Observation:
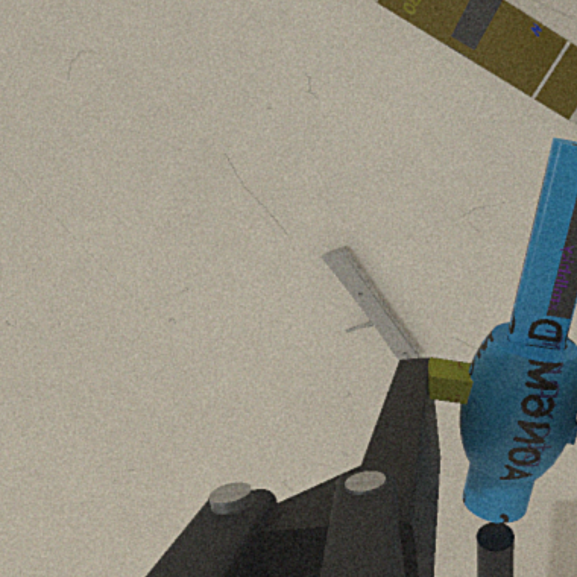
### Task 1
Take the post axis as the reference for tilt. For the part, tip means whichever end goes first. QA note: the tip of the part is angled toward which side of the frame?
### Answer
Left

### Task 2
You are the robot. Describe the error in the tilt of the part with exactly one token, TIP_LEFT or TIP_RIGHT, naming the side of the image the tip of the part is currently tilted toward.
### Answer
TIP_LEFT

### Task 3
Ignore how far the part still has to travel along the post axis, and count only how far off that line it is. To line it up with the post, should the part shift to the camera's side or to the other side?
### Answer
the camera's side

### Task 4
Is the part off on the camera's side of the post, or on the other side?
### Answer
the other side

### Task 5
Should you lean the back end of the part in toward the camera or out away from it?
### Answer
toward

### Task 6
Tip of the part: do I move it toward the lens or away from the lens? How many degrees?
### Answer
Away from the lens, 10°

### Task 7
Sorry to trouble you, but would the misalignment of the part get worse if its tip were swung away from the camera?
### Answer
No
